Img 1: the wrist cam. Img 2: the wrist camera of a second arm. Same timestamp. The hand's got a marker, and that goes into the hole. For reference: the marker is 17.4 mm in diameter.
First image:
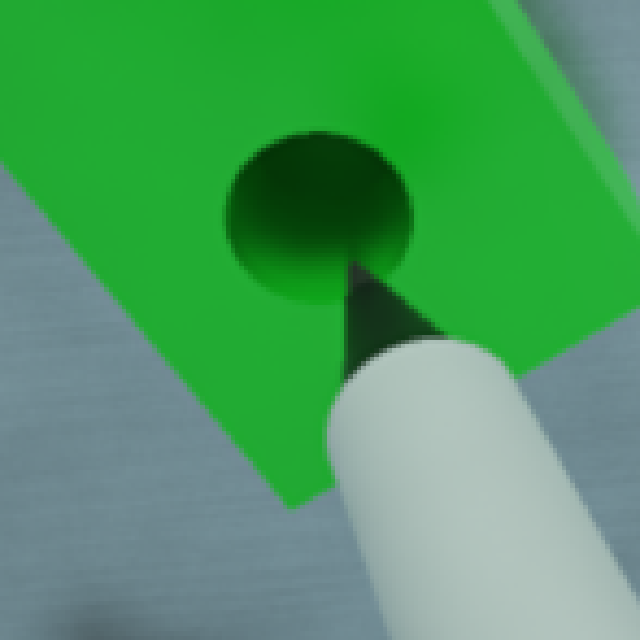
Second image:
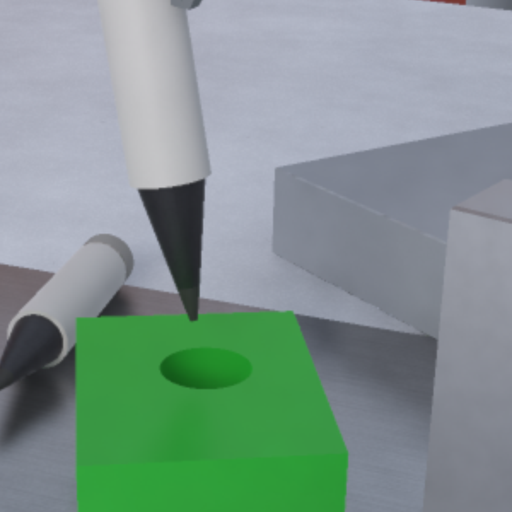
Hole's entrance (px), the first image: (319, 220)
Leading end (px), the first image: (354, 269)
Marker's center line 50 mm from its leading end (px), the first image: (482, 554)
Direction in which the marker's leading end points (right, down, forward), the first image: [-0.29, -0.45, 0.85]
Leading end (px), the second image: (193, 320)
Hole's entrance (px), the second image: (206, 367)
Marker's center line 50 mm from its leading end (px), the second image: (155, 89)
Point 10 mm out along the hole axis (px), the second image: (206, 325)
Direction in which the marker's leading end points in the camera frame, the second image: [0.14, 0.95, 0.28]
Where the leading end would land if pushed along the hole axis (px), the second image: (193, 361)
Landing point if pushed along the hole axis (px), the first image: (355, 231)
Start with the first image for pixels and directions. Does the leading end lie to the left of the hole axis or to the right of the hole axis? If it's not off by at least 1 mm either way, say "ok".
Right
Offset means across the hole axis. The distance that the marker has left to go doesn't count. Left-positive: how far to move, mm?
3.9 mm
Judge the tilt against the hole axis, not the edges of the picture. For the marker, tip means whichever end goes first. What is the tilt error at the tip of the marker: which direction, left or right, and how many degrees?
Left, 12°
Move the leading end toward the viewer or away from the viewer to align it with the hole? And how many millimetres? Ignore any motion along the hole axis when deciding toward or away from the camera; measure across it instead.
Toward, 1.2 mm
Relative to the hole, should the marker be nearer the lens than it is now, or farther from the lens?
Nearer
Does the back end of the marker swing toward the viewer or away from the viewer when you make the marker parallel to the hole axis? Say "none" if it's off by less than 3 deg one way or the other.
none
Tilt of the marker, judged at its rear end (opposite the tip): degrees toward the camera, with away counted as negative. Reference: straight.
-2°
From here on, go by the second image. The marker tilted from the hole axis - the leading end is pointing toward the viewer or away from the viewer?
Toward
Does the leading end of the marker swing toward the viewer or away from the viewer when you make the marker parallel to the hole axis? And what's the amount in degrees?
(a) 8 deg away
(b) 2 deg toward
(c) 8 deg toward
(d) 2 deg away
a
